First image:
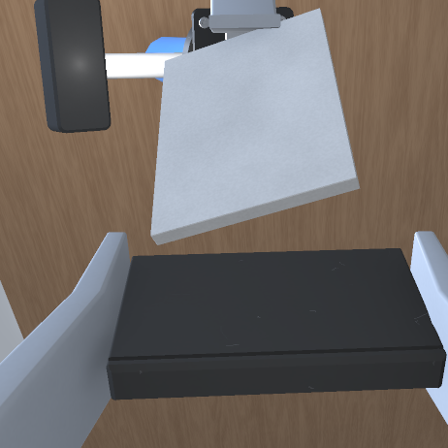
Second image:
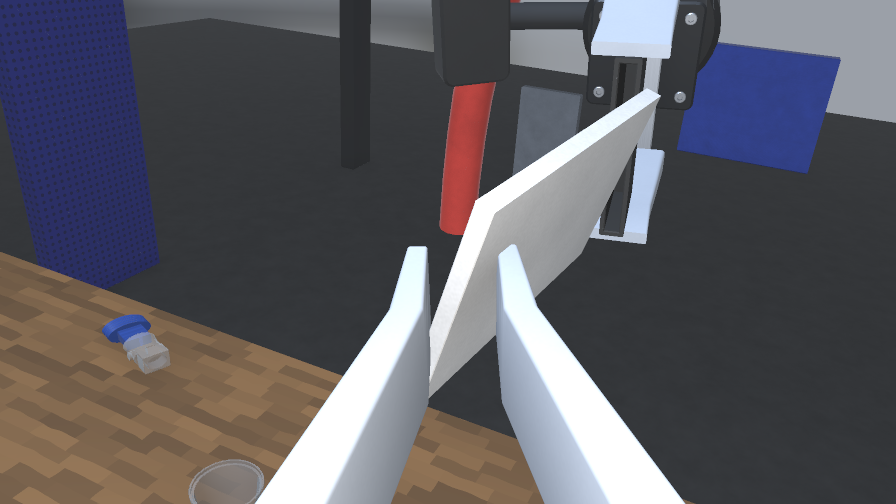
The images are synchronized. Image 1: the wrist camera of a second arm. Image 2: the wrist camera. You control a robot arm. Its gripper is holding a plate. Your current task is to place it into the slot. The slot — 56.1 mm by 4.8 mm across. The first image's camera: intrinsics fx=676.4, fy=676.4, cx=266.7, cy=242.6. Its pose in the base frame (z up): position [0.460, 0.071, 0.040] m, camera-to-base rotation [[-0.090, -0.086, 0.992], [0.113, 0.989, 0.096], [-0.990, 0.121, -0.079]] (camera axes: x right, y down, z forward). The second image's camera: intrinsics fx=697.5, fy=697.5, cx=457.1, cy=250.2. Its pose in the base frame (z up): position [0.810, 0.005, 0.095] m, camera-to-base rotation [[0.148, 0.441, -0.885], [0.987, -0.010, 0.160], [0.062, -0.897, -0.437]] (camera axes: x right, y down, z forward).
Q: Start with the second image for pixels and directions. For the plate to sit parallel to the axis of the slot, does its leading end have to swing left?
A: yes

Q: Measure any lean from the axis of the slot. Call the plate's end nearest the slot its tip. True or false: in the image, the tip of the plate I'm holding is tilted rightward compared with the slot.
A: True

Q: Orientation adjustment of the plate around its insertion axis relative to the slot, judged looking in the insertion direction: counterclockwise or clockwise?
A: counterclockwise

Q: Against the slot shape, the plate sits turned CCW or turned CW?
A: CW

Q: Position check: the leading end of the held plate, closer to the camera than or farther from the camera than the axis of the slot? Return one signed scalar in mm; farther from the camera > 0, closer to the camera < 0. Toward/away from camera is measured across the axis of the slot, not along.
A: -2.5

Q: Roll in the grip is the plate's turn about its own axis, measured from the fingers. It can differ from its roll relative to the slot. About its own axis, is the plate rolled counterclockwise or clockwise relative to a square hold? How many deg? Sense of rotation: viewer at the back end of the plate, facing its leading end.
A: clockwise, 20°
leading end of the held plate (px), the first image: (252, 213)
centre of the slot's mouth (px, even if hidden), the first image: (267, 267)
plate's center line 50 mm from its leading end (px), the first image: (245, 96)
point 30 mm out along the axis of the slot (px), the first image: (262, 206)
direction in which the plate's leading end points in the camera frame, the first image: [0.06, 0.74, -0.67]
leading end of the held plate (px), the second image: (611, 177)
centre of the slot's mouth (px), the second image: (619, 153)
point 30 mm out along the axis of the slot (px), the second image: (609, 191)
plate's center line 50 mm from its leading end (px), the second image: (524, 249)
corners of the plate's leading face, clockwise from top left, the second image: (647, 88), (661, 95), (581, 253), (569, 246)
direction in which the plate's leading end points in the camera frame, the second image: [0.56, -0.41, 0.72]
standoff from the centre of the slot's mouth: 26.2 mm
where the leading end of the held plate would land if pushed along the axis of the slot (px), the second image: (620, 145)
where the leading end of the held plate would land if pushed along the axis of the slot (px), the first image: (256, 267)
